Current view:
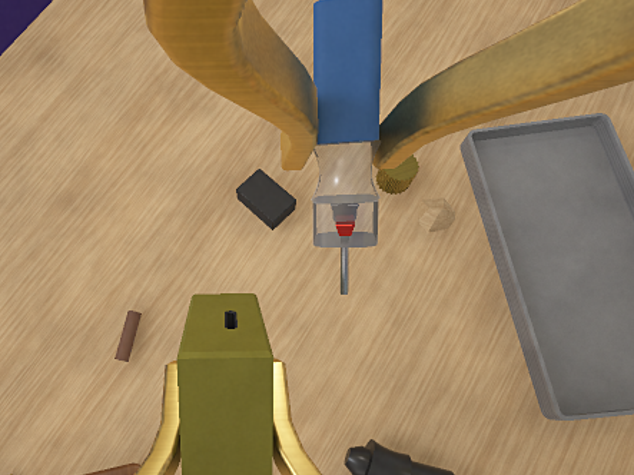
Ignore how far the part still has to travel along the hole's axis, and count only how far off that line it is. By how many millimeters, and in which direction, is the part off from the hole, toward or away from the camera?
7 mm away from the camera
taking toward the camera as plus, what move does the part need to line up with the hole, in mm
+7 mm
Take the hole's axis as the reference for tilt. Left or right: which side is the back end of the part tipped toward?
Left
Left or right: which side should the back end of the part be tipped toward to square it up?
Right
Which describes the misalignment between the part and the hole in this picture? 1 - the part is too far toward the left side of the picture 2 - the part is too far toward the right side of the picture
2
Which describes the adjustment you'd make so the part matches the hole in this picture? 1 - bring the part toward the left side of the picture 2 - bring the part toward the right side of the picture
1
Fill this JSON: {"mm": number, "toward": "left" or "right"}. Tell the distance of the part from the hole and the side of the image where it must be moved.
{"mm": 30, "toward": "left"}
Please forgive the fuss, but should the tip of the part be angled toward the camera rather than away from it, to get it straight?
Yes
